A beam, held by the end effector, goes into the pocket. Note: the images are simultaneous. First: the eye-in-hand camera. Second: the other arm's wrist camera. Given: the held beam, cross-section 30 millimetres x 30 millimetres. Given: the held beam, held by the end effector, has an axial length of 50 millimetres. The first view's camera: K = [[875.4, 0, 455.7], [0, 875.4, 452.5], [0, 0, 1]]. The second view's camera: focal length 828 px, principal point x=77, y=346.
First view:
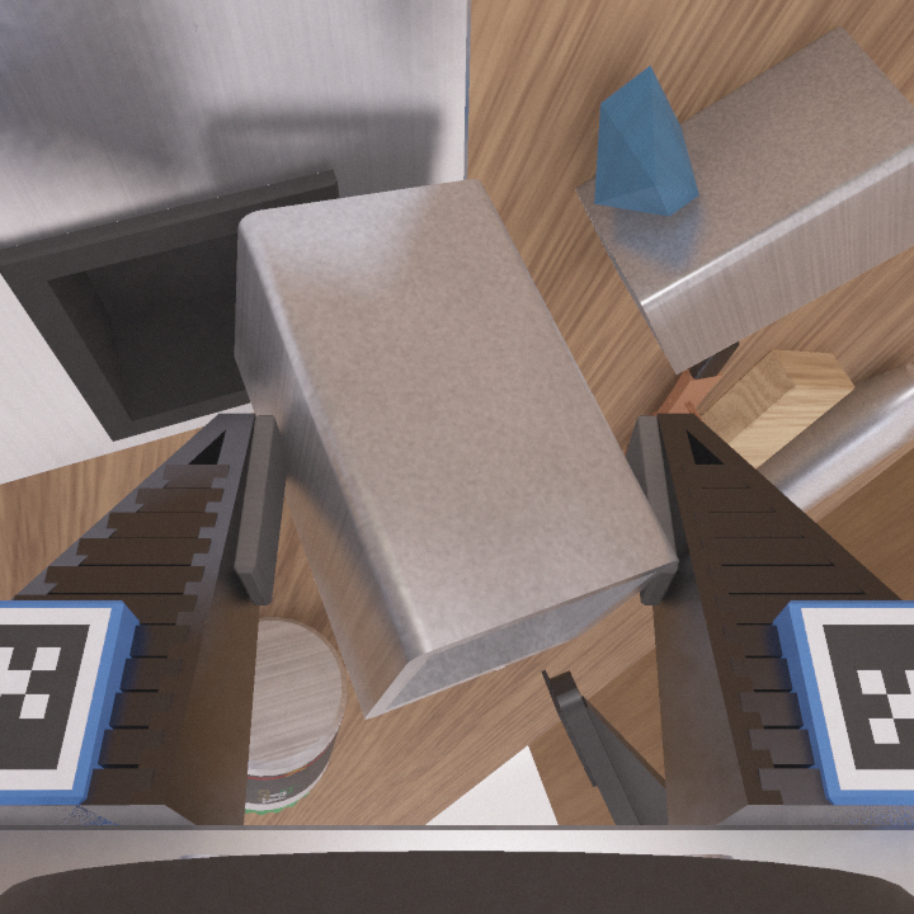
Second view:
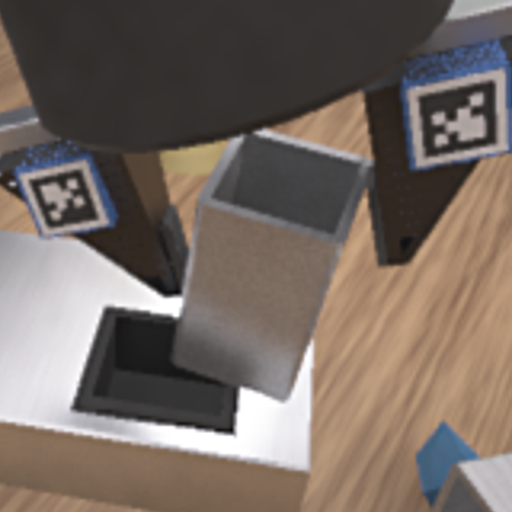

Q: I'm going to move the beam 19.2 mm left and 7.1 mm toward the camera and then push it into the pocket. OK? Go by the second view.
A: No. Tilt the beam's back end 3° left and 7° away from the camera, pivoting on its tip. Twist it 12° counterclockwise, as seen from its back end. Then make that move, and guide it straight in.
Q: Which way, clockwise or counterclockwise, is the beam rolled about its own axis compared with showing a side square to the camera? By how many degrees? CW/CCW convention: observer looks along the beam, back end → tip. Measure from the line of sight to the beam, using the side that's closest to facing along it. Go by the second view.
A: Clockwise, 6°
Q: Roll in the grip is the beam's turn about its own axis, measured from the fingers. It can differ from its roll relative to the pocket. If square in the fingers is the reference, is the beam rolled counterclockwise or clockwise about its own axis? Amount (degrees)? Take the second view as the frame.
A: Clockwise, 15°
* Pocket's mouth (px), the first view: x=212, y=327
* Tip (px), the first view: x=352, y=276
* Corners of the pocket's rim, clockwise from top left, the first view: x=46, y=280, x=308, y=215, x=337, y=363, x=131, y=421
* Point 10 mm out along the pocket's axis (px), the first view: x=228, y=386
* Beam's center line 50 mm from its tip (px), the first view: x=510, y=642
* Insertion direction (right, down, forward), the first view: [-0.33, -0.82, 0.46]
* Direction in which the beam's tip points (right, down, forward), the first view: [-0.38, -0.86, 0.34]
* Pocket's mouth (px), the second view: x=164, y=362
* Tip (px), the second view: x=245, y=341
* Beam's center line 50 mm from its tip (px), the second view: x=287, y=181
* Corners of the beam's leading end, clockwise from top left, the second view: x=208, y=284, x=318, y=320, x=287, y=405, x=168, y=362
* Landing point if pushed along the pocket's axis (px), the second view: x=243, y=353
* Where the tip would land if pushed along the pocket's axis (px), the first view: x=343, y=253
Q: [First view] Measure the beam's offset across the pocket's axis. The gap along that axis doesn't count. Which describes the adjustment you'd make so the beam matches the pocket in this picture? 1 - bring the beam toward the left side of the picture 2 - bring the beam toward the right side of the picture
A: 1
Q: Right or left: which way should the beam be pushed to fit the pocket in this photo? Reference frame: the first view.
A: It should be pushed to the left.
